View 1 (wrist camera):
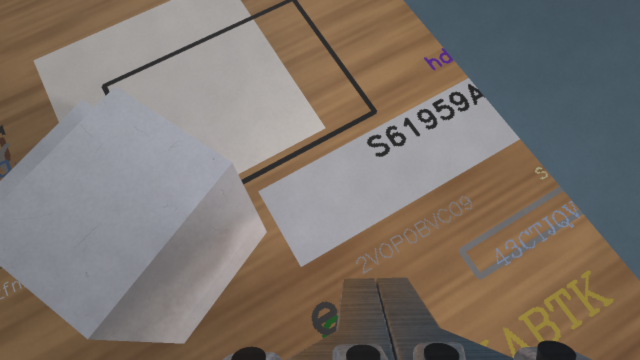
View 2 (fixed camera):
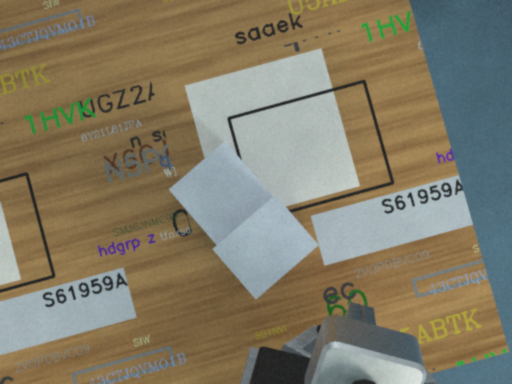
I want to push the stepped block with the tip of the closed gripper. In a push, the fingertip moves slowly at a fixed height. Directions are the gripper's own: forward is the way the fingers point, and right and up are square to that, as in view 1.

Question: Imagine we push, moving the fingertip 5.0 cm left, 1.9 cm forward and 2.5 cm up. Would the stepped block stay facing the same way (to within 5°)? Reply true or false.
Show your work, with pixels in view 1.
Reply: The push goes from [375, 313] to [143, 171].
In view 1, it goes mostly left.
The center of mass is at [137, 220]. Projected to the push's height, it's at [87, 186].
The push's line passes above the center of mass.
Pushing left, above the center of mass, turns it counterclockwise.
Answer: false

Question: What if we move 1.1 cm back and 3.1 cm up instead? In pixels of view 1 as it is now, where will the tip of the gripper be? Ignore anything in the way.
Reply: [385, 177]
